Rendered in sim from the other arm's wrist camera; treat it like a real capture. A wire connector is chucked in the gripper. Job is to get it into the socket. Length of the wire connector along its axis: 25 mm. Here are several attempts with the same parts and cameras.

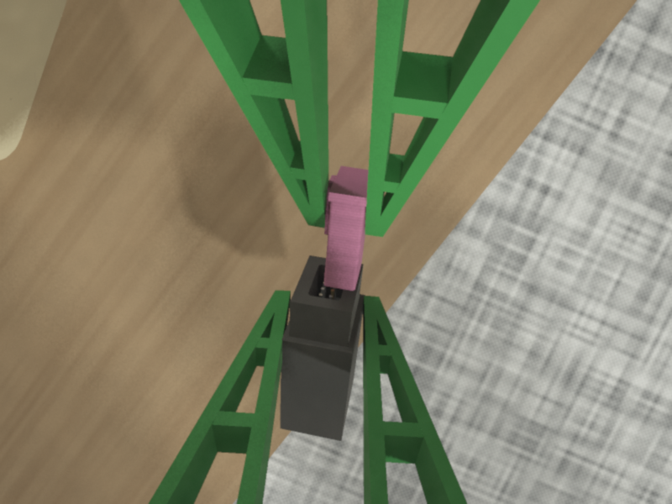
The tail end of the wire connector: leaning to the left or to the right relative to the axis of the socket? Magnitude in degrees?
0°

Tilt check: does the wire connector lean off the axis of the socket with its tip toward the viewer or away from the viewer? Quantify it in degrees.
0°

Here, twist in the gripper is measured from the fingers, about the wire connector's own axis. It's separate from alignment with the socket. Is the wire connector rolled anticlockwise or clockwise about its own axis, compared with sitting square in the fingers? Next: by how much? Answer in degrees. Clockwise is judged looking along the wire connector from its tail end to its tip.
0°

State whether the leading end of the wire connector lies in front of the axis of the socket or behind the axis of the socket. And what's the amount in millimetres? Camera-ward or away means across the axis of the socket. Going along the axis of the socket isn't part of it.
behind, 0.7 mm
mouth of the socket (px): (329, 281)
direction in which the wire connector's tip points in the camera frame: [-0.08, 0.83, 0.55]

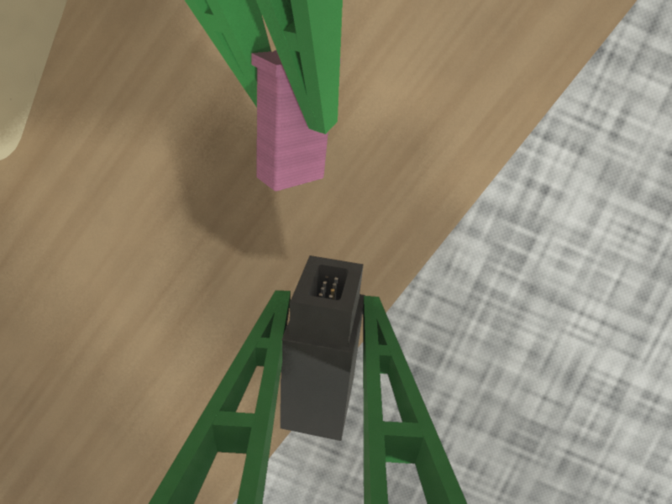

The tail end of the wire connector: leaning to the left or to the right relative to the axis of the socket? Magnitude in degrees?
right, 2°

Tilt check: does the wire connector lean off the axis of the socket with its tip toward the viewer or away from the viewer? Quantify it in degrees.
away, 2°

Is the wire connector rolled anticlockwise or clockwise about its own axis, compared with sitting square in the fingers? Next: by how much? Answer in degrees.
clockwise, 12°

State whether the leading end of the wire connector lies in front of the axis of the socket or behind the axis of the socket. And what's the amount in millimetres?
in front, 0.6 mm
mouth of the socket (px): (329, 281)
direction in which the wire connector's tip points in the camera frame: [-0.10, 0.81, 0.58]

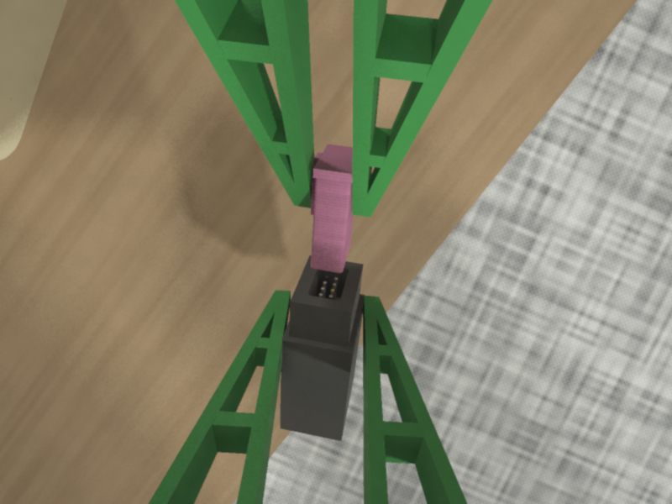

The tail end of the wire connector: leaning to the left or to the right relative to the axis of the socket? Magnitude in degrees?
0°

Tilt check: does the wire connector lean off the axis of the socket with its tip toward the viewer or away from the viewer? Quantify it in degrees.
0°

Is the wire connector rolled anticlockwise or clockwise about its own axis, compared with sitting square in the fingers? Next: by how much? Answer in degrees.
0°

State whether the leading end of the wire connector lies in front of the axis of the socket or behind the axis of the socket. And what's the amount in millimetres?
0.0 mm
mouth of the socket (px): (329, 281)
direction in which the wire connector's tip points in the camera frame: [-0.07, 0.83, 0.55]

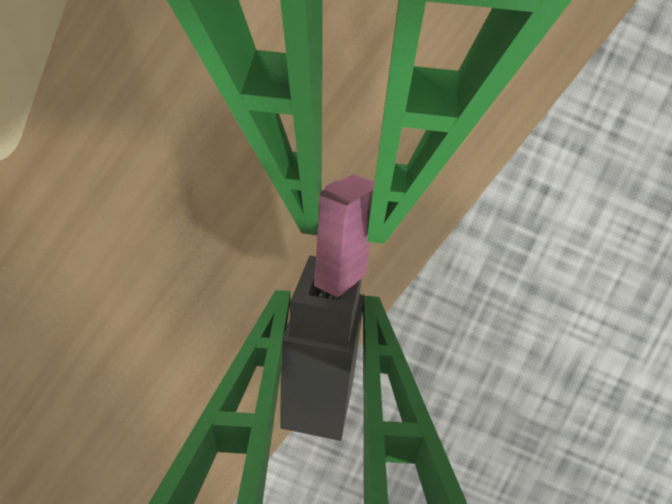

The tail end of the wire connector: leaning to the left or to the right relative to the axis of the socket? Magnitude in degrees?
0°

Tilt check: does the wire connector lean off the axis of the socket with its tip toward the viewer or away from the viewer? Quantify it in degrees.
0°

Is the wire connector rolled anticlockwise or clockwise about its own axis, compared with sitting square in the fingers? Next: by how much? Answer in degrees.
clockwise, 28°

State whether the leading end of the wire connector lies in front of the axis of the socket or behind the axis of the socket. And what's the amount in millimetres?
behind, 0.7 mm
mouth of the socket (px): (329, 281)
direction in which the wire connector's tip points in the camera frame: [-0.08, 0.84, 0.54]

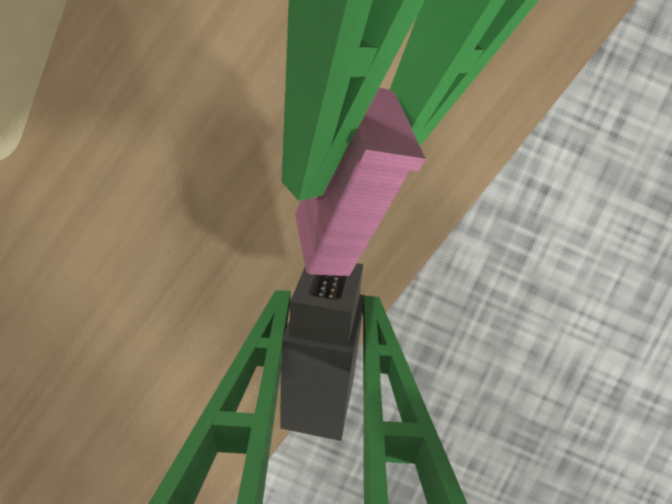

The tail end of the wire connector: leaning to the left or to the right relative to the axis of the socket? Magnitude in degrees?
right, 15°

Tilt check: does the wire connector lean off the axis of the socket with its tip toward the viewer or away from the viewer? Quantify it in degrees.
away, 14°

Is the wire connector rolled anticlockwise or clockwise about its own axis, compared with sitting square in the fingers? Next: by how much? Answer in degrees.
clockwise, 27°

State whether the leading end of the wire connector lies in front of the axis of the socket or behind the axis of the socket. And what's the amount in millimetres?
in front, 29.2 mm
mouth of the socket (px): (329, 281)
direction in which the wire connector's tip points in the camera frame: [-0.32, 0.63, 0.70]

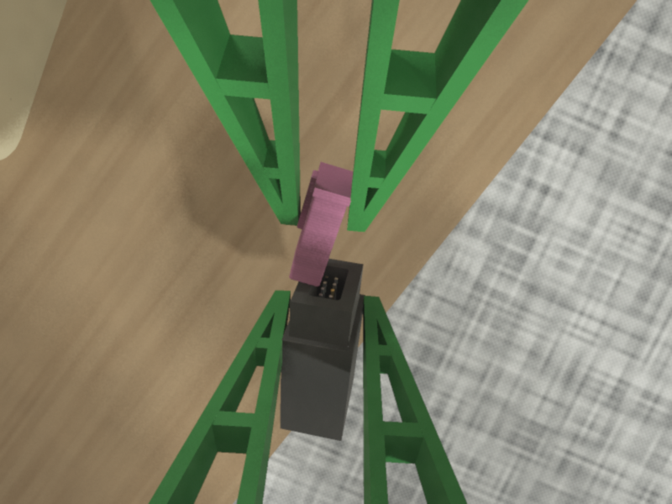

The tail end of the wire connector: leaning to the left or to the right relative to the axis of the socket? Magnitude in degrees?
right, 12°

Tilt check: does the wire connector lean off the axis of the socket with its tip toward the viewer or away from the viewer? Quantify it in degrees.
0°

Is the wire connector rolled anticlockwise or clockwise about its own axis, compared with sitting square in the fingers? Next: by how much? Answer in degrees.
0°

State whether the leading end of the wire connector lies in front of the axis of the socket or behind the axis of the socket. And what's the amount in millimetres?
behind, 1.5 mm
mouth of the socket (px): (329, 281)
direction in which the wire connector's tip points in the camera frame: [-0.29, 0.80, 0.52]

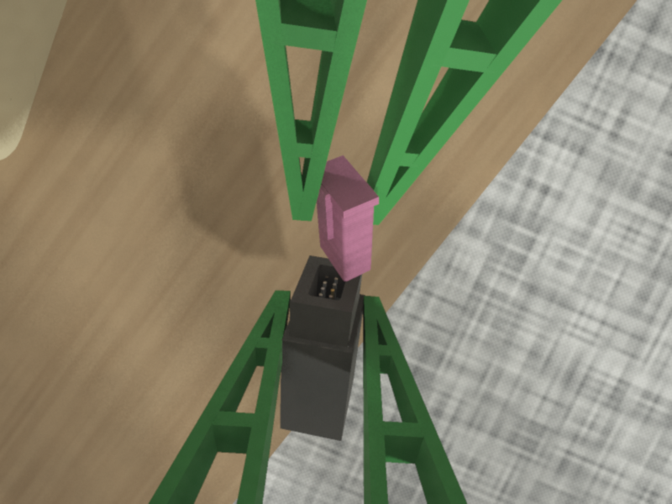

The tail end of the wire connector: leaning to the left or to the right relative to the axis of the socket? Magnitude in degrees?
left, 5°

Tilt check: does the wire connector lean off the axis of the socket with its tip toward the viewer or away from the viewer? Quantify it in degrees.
away, 19°

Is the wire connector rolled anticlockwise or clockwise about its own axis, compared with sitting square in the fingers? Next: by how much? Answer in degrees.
anticlockwise, 23°

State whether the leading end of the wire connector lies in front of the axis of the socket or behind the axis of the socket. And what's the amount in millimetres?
behind, 1.6 mm
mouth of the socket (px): (329, 281)
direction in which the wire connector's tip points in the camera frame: [0.03, 0.62, 0.78]

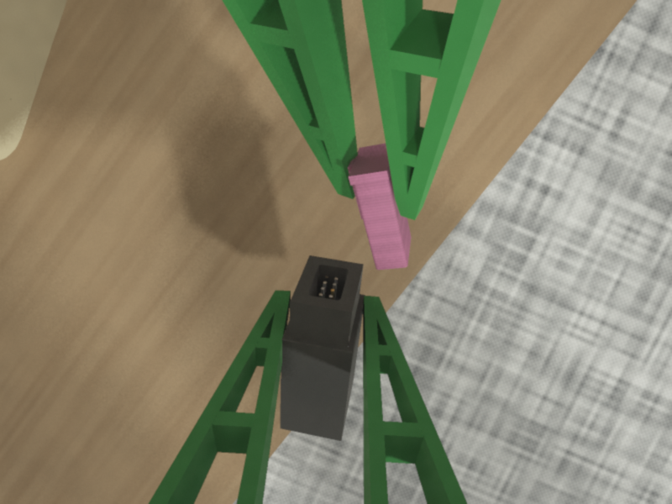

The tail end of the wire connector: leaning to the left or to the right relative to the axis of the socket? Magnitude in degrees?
left, 19°

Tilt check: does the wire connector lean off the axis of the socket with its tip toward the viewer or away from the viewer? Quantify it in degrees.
away, 2°

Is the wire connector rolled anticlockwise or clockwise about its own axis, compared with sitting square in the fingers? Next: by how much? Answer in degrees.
anticlockwise, 22°

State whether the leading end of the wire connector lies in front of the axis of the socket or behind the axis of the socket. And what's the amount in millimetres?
behind, 2.6 mm
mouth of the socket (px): (329, 281)
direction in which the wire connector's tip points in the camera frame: [0.25, 0.81, 0.53]
